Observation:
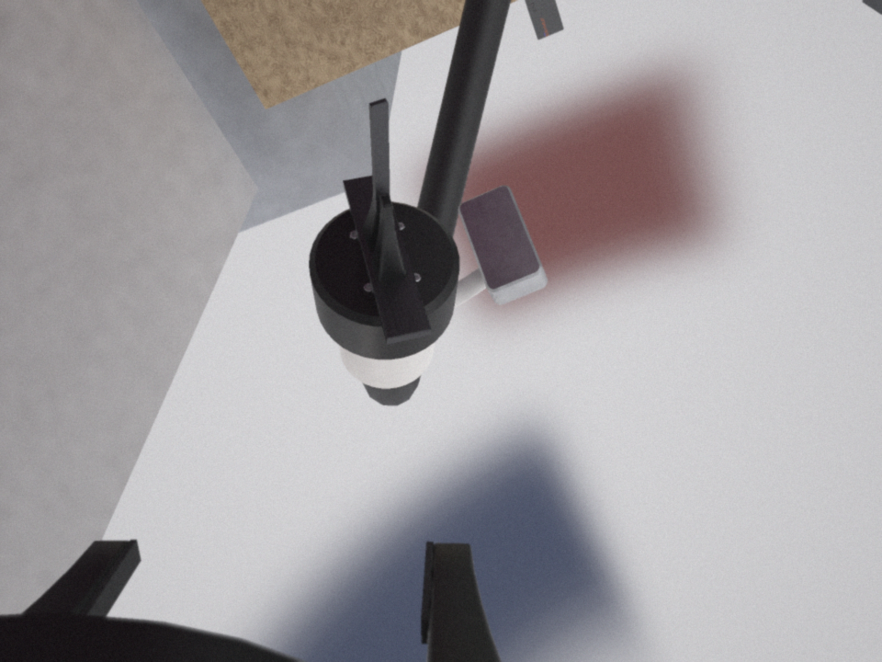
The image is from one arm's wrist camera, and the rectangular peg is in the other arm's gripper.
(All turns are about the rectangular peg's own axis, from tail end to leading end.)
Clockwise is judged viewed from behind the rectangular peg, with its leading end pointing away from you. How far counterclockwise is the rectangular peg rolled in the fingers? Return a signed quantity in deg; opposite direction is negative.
-11.2
